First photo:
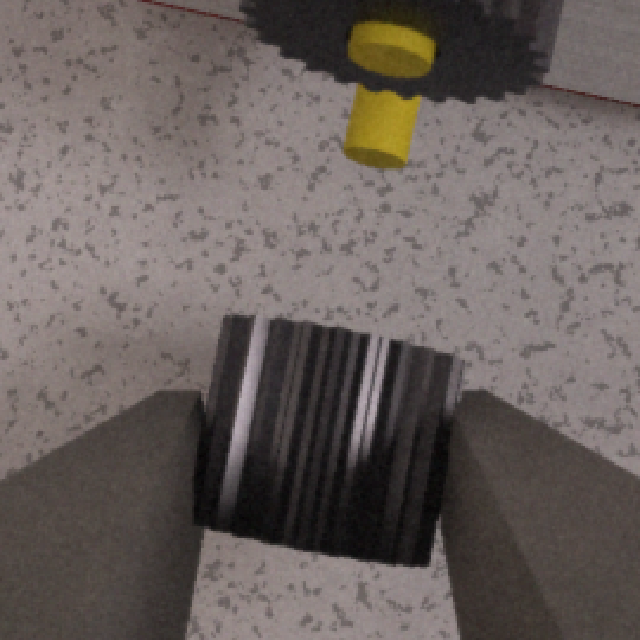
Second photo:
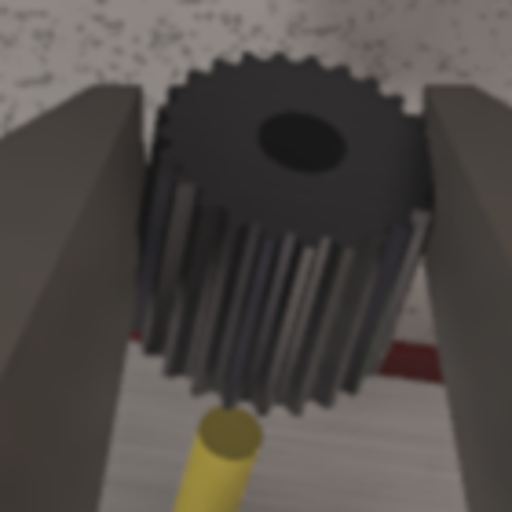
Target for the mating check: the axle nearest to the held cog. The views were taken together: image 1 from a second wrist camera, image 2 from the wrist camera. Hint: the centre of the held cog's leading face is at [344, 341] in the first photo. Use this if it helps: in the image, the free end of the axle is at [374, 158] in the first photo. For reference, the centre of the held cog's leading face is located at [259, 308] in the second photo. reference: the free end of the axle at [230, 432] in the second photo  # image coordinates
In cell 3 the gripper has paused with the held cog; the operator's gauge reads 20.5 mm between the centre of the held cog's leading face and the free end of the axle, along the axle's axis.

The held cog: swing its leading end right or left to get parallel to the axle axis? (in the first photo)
Right
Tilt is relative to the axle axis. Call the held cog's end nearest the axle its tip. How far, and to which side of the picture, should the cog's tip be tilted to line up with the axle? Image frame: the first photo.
2° to the right
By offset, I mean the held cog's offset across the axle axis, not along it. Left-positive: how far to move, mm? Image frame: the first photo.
1.1 mm
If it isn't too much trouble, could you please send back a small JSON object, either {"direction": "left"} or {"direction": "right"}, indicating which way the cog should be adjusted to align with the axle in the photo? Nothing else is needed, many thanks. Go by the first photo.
{"direction": "left"}
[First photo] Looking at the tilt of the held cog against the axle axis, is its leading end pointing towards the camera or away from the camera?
Towards
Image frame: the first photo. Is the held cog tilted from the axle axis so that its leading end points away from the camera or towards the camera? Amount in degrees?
Towards, 2°
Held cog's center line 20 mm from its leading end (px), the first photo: [310, 523]
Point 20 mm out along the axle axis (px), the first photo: [335, 334]
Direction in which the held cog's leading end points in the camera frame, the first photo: [0.19, -0.98, 0.06]
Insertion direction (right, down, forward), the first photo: [0.21, -0.97, 0.09]
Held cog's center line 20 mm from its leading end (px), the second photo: [297, 158]
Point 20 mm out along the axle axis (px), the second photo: [269, 312]
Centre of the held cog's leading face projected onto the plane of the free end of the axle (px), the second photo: [220, 431]
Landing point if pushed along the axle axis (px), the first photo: [384, 160]
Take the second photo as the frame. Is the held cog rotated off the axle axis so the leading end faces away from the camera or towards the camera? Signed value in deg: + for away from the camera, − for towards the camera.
-1
